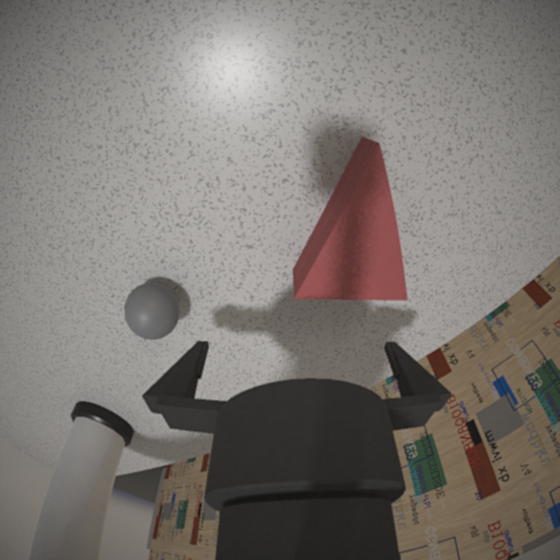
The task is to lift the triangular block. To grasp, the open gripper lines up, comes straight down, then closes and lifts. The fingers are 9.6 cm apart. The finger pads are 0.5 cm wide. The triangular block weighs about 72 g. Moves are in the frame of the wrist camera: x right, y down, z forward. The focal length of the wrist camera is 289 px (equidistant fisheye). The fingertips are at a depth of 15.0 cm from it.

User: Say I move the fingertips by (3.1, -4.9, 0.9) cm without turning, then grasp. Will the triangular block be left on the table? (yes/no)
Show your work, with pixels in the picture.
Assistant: Open fingertips: (266, 253) and (426, 257)
Their height above the table: 1.2 cm
Way in: clear.
The fingers overlap it by 1.8 cm from their tips.
Width at the pads: 5.2 cm
Once gripped, the pads press on it about 20° from head-on.
Weight: about 72 g
Center of mass: (356, 242), 1.0 cm horizontally from the middle of where it's gripped
The pads can hold that.
Answer: no

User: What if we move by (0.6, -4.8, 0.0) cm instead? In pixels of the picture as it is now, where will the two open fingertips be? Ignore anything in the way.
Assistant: (218, 254) and (396, 257)

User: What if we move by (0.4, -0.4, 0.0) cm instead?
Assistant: (216, 336) and (391, 337)

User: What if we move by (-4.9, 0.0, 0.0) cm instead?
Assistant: (128, 339) and (295, 347)
